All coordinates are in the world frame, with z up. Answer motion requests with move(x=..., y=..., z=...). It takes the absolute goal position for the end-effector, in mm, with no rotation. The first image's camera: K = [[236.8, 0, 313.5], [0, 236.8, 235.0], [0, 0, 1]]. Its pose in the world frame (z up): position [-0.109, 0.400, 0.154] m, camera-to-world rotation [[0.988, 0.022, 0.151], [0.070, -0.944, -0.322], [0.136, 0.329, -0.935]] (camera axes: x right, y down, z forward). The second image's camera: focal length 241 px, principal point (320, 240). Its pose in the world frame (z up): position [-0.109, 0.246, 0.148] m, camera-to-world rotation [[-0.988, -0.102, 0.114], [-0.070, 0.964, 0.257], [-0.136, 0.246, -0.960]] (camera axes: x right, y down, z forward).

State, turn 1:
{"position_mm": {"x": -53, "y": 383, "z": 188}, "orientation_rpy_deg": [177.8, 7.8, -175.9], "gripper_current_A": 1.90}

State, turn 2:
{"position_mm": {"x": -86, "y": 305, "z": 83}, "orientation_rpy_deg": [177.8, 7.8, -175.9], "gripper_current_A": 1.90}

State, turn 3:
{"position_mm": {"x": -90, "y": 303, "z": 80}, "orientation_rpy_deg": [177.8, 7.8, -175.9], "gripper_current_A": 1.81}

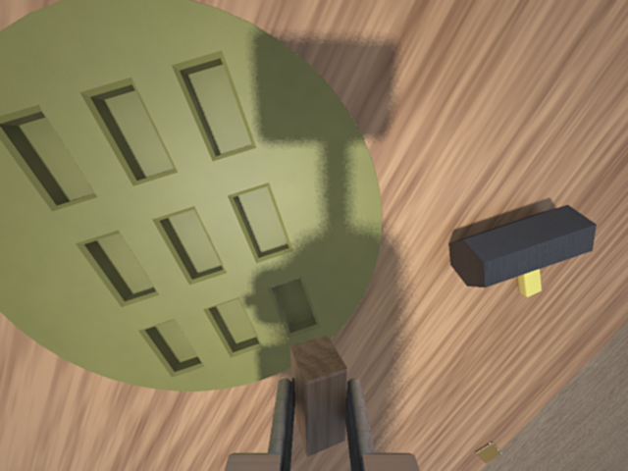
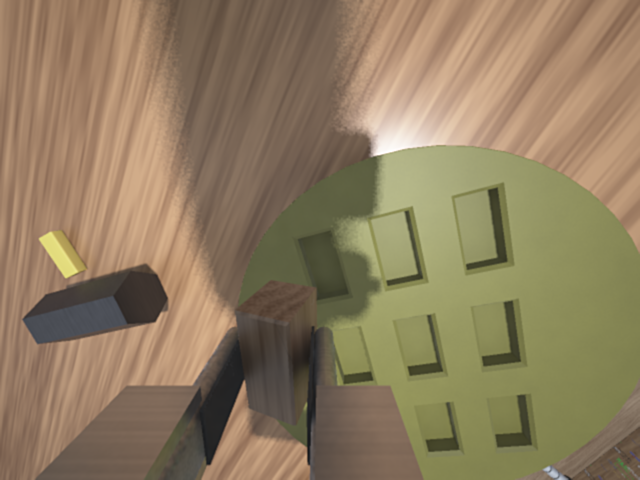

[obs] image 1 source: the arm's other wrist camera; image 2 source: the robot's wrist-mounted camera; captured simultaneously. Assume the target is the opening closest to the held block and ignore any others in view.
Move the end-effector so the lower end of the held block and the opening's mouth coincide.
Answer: move(x=-93, y=299, z=26)

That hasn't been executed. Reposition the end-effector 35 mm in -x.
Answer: move(x=-125, y=303, z=80)

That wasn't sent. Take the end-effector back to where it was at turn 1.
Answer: move(x=-53, y=383, z=188)
